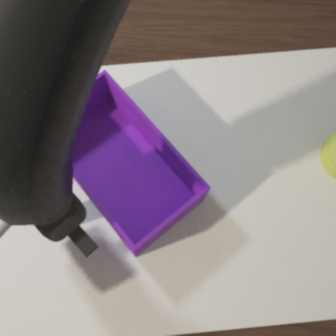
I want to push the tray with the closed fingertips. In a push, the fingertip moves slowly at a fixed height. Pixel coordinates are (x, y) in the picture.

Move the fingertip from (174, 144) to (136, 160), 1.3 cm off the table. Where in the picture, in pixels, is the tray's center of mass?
(120, 164)

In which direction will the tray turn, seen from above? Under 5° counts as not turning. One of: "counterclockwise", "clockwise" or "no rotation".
no rotation
